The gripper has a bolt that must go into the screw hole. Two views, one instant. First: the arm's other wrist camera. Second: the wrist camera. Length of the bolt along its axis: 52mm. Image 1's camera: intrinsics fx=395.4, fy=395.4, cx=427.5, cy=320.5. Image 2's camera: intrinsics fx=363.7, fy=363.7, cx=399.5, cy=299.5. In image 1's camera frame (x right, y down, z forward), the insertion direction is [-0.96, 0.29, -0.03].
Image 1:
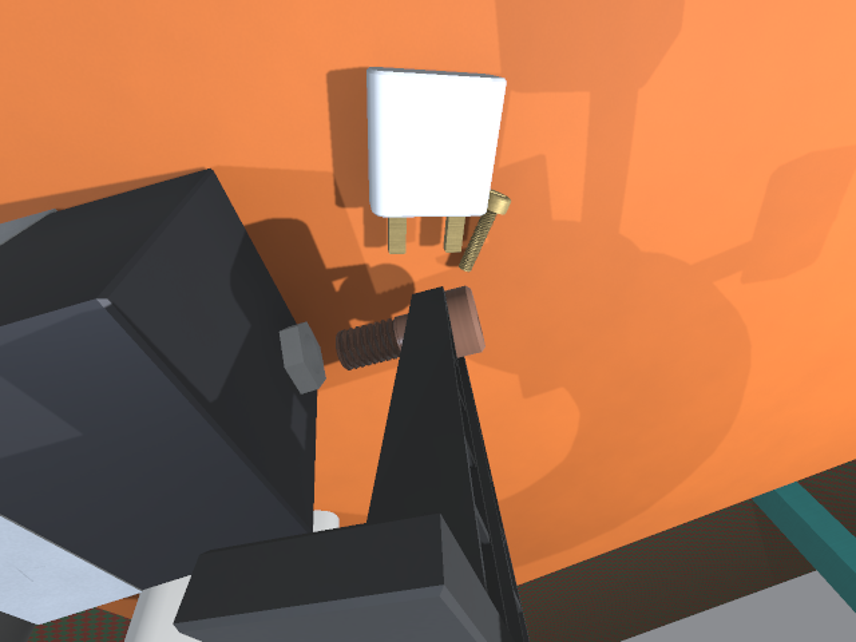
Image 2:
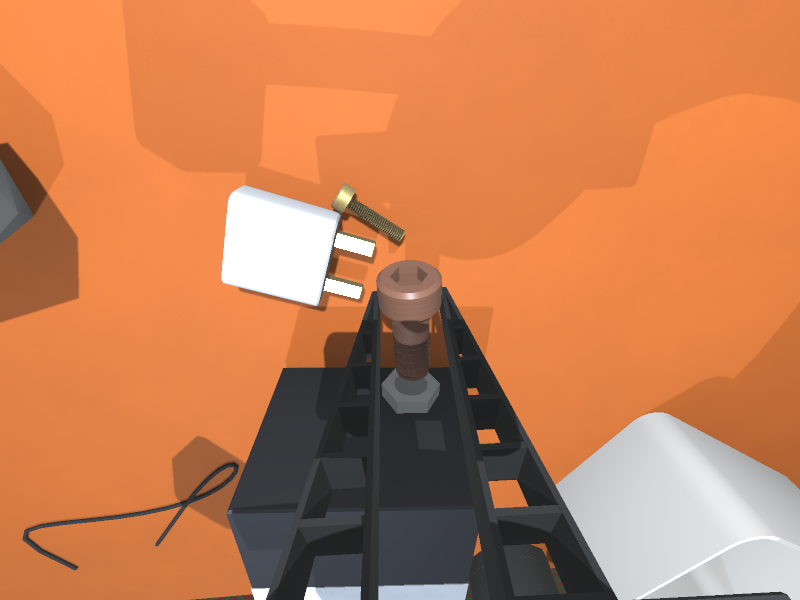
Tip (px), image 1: (343, 350)
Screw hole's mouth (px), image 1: (312, 353)
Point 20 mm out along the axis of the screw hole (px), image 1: (362, 338)
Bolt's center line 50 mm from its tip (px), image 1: (472, 319)
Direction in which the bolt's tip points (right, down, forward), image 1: [-0.96, 0.24, 0.15]
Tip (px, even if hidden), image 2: (412, 368)
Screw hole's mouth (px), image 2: (410, 383)
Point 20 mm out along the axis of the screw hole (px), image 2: (412, 350)
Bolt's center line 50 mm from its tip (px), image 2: (409, 280)
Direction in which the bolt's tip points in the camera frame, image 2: [0.05, 0.78, 0.62]
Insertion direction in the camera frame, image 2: [-0.02, 0.88, 0.48]
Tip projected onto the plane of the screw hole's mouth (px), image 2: (411, 388)
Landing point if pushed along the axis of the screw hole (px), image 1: (312, 360)
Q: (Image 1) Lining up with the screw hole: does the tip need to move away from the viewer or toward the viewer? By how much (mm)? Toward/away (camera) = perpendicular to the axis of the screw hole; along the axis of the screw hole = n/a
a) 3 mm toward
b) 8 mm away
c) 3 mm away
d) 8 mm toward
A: c
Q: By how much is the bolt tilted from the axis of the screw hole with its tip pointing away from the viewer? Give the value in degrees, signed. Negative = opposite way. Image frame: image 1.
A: 10
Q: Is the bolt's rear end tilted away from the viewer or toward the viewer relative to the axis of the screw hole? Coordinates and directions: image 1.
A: Toward
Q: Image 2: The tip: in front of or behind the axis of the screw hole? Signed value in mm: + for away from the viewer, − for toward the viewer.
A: -3
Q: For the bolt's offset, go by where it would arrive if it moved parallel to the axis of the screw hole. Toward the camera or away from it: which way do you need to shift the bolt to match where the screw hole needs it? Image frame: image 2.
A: Away
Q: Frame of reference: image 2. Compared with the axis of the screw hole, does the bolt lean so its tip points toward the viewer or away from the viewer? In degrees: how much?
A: Away, 10°
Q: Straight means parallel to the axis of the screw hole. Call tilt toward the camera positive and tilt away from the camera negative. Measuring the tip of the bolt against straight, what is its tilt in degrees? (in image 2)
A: -10°
